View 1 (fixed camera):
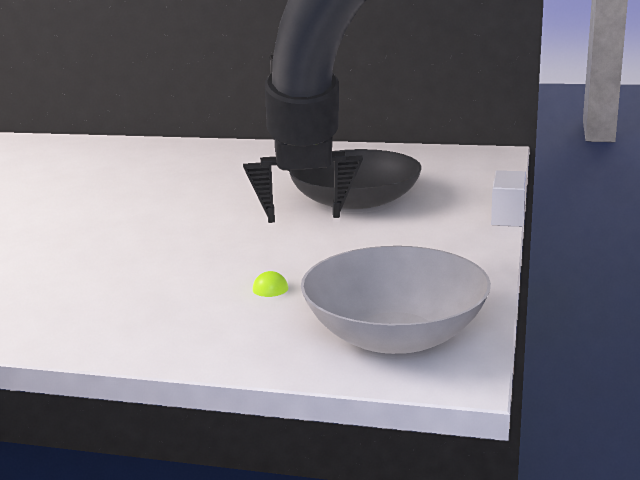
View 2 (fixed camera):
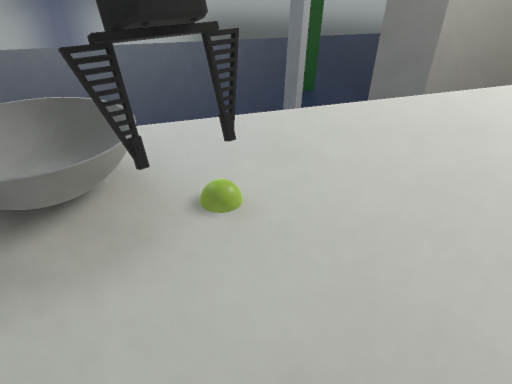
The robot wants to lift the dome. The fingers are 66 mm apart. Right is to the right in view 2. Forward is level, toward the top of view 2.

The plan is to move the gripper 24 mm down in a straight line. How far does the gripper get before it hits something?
All the way
